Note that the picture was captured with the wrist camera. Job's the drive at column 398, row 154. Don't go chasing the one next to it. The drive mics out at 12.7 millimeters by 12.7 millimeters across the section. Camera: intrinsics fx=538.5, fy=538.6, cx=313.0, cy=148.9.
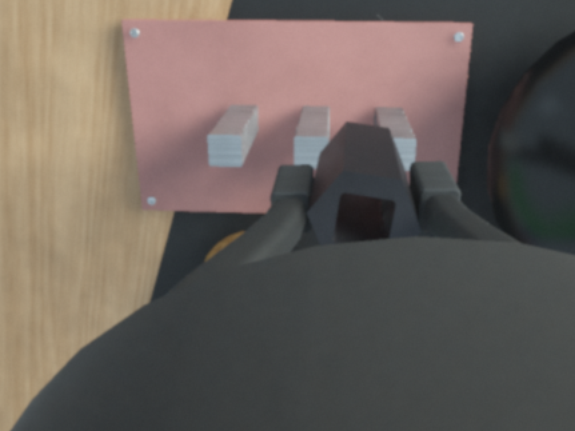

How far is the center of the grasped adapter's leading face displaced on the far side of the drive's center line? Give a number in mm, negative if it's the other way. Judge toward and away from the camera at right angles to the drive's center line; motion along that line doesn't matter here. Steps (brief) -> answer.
Leading end at (361, 159), drive at (398, 154)
Gap along the axis ≈ 27.6 mm
Pushed straight on, it lands at (358, 133)
Its miss has a component of 28.7 px towards the camera
Scale that way ≈ 2.54 px/mm
Offset = 28.7 / 2.54 = 11.3 mm
So: -11.3
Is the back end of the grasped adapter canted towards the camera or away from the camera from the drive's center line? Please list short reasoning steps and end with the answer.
Leading end at (361, 159)
30 mm back along its center line: (362, 193)
If it were straight, that would be at (366, 198)
The difference has a component of 5.5 px towards the camera
At about 3.42 px/mm, that's 5.5 / 3.42 = 1.6 mm
Its back end leans asin(1.6 / 30) = 3° that way, so its leading end points away from the camera
So: Towards
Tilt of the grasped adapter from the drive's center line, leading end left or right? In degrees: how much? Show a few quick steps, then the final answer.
Leading end at (361, 159)
30 mm back along its center line: (362, 193)
If it were straight, that would be at (366, 198)
The difference has a component of 2.2 px left
At about 3.73 px/mm, that's 2.2 / 3.73 = 0.6 mm
Its back end leans asin(0.6 / 30) = 1° that way, so its leading end points right
So: 1° right
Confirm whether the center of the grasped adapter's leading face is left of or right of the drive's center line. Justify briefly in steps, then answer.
Leading end at (361, 159), drive at (398, 154)
Gap along the axis ≈ 27.6 mm
Pushed straight on, it lands at (358, 133)
Its miss has a component of 34.2 px left
Scale that way ≈ 2.71 px/mm
Offset = 34.2 / 2.71 = 12.6 mm
So: Left
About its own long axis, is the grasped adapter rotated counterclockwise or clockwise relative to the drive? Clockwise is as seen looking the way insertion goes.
Clockwise
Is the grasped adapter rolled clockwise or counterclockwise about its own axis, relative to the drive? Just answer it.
Clockwise
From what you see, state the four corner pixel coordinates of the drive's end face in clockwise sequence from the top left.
(381, 138), (416, 138), (414, 170), (380, 169)
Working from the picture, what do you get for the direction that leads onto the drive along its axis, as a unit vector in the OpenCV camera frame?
[0.04, -0.33, 0.94]
